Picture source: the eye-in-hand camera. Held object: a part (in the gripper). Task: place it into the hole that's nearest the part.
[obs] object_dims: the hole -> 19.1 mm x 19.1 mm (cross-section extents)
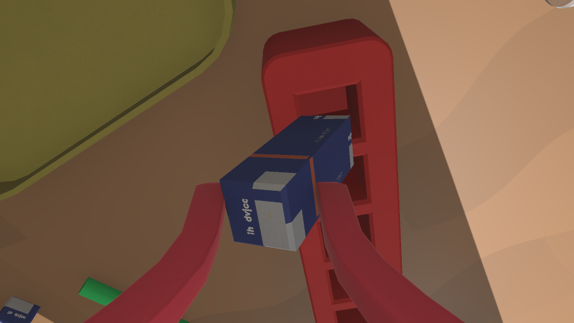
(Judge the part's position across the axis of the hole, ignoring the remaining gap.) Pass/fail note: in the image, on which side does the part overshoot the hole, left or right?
Left

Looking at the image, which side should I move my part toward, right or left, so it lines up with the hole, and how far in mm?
Right, 2.9 mm

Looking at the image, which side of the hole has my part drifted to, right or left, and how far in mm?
Left, 2.9 mm

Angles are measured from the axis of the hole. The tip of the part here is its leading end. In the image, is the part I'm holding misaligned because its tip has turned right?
Yes

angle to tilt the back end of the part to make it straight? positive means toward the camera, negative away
-12.4°

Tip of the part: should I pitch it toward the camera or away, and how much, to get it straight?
Toward, 12.4°

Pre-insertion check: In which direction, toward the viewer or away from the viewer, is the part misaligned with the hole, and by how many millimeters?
Away from the viewer, 2.1 mm

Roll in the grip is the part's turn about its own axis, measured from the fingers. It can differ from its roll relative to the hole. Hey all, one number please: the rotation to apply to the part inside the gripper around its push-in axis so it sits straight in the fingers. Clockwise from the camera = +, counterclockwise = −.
9.6°

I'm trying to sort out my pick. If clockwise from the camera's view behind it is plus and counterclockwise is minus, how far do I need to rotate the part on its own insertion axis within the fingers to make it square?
9.6°
